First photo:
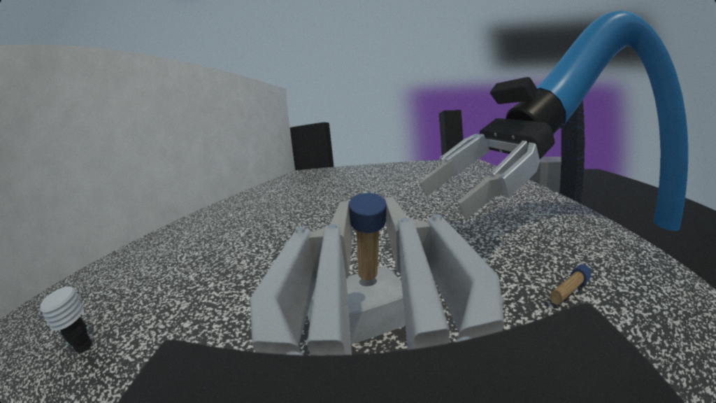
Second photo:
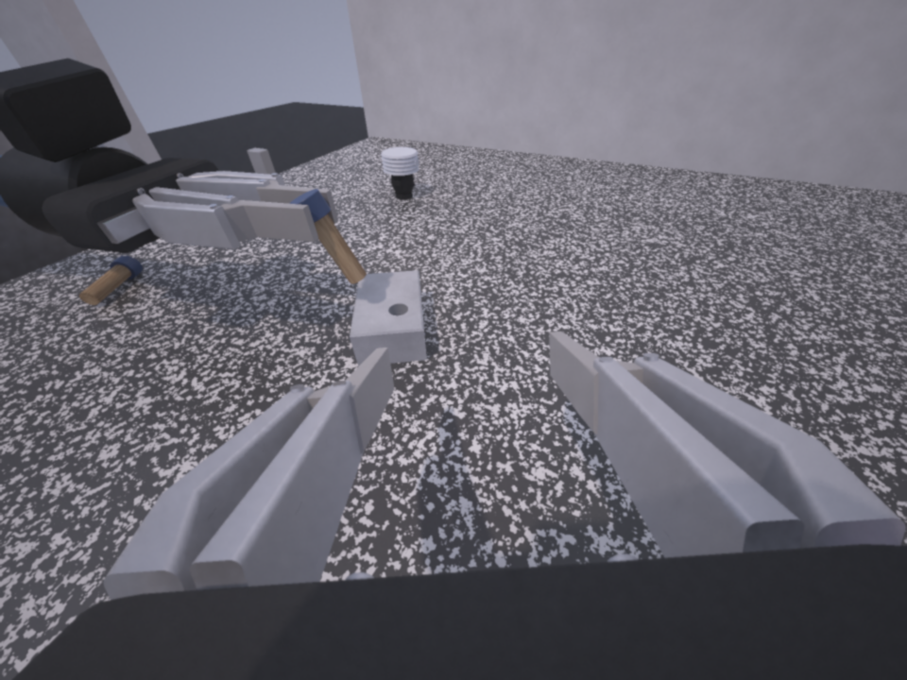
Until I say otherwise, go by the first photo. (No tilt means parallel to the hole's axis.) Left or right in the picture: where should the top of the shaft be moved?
Left
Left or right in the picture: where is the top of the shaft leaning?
Right
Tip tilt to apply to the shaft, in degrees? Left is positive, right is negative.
-4°
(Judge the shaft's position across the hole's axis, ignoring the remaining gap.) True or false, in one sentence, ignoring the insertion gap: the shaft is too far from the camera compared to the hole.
False, it is not too far from the camera.
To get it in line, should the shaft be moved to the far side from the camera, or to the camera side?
To the far side from the camera, 30.6 mm.
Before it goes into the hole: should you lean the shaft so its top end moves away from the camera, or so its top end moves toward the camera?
away
